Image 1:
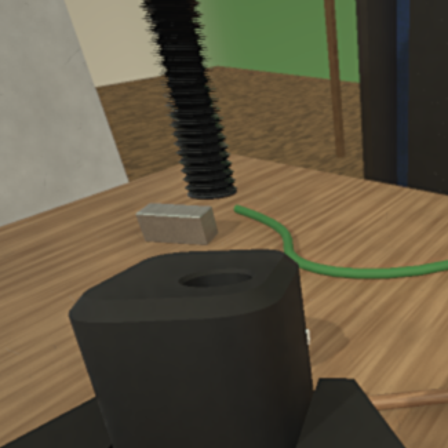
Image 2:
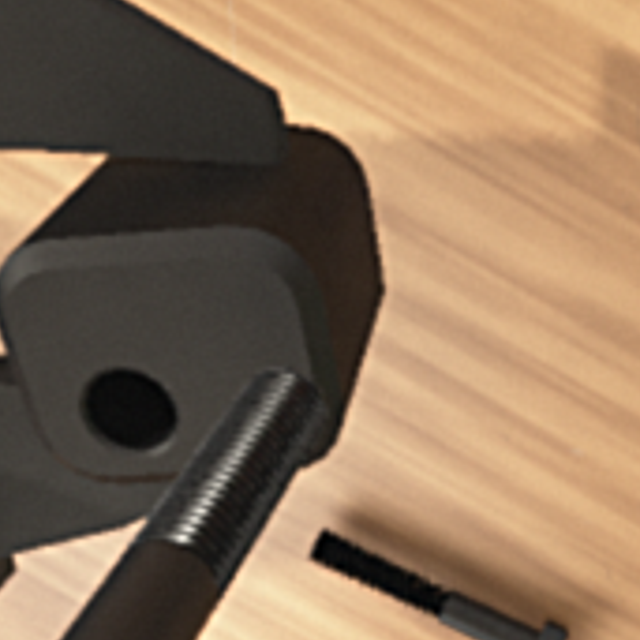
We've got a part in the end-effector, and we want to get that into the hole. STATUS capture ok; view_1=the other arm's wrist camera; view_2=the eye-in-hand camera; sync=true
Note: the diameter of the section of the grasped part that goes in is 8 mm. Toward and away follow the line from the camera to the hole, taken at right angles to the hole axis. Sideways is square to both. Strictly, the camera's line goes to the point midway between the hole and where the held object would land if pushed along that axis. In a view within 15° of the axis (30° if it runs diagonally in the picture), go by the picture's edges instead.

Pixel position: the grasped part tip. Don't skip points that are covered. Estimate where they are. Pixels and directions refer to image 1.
[213, 194]
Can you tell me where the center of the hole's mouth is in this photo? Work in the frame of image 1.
[217, 277]
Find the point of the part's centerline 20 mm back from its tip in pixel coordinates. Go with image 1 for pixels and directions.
[179, 46]
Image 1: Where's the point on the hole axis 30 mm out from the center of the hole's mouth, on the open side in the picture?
[165, 9]
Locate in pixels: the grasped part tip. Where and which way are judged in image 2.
[287, 403]
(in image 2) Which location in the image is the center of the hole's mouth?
[130, 413]
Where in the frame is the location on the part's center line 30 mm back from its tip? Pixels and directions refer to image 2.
[165, 588]
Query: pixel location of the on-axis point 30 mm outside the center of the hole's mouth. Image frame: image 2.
[28, 581]
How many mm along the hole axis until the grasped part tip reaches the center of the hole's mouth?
9.0 mm
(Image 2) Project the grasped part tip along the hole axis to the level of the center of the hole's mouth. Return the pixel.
[303, 362]
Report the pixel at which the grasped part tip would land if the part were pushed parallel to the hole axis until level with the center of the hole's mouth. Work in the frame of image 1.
[223, 250]
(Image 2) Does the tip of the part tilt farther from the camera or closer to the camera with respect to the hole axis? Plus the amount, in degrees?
closer, 4.0 degrees
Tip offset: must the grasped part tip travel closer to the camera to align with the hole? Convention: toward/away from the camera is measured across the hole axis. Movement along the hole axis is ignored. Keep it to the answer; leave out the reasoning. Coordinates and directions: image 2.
no
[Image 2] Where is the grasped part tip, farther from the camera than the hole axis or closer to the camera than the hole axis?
closer
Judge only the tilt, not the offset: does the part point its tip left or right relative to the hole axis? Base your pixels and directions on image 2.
right
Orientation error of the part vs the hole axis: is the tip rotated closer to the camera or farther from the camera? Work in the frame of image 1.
farther
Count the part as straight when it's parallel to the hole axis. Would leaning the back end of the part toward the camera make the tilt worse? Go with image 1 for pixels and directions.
Yes
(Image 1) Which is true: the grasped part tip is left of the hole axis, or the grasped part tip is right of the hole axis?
right
